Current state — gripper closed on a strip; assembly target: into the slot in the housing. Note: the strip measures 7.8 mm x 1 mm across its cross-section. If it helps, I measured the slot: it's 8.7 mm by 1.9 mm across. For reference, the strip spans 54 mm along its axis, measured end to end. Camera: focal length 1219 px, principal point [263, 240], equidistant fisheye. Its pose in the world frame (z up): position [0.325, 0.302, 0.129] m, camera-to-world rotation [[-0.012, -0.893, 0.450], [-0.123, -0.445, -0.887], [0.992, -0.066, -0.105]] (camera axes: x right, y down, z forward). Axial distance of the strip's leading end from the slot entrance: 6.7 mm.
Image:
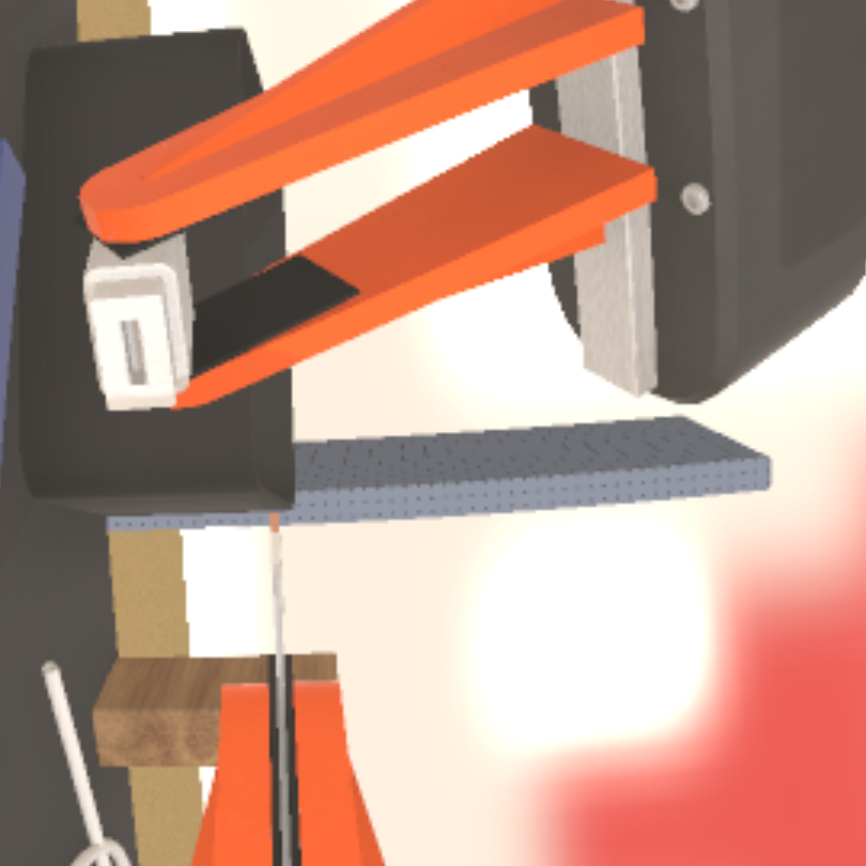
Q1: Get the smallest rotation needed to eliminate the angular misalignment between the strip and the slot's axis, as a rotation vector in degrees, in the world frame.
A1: [0, 1, 0]

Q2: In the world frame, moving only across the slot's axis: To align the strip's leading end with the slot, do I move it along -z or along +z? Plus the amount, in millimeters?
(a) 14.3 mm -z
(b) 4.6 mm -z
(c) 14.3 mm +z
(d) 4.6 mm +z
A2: a

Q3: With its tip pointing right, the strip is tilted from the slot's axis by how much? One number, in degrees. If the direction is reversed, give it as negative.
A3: +0.6

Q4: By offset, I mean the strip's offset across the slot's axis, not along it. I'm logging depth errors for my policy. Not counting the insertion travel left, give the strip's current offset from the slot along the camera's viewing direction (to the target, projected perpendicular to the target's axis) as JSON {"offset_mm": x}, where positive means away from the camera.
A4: {"offset_mm": 21.5}

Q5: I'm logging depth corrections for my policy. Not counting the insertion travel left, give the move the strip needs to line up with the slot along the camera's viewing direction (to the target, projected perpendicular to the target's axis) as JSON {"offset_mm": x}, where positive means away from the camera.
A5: {"offset_mm": -21.5}

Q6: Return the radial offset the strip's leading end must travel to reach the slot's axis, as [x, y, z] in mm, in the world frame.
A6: [14.1, 19.4, -14.3]
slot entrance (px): [133, 354]
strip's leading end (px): [275, 537]
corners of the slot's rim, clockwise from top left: [120, 323], [137, 321], [146, 385], [130, 386]
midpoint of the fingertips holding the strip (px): [281, 707]
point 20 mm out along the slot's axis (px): [120, 447]
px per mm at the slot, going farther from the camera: 7.3
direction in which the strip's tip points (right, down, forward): [-0.01, -0.40, 0.92]
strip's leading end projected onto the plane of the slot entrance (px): [274, 505]
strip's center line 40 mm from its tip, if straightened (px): [288, 782]
